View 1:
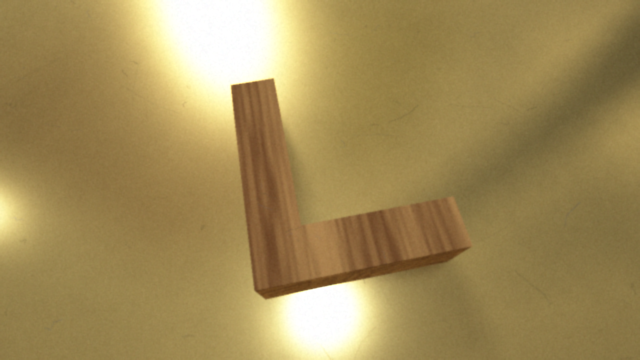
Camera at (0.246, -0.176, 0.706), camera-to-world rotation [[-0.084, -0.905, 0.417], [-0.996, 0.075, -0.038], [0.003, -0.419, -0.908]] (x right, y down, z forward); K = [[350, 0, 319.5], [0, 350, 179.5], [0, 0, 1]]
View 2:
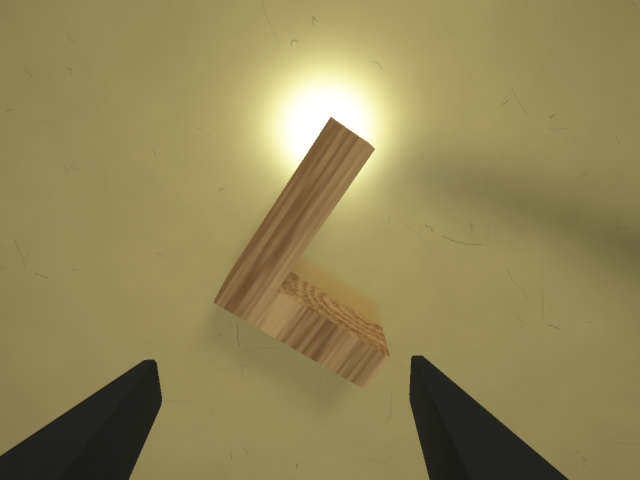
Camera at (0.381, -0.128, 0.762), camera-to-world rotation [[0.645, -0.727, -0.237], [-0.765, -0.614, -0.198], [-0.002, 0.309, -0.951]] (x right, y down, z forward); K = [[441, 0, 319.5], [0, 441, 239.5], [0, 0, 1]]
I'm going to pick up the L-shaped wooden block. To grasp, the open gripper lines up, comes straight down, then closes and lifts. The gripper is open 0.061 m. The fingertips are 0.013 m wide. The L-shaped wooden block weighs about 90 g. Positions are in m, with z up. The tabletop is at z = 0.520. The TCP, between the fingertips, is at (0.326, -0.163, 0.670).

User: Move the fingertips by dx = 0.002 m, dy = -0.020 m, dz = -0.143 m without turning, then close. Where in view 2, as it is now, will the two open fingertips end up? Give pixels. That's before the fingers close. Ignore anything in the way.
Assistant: (279, 242) and (388, 240)

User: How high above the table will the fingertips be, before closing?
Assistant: 0.007 m

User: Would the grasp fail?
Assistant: Yes.
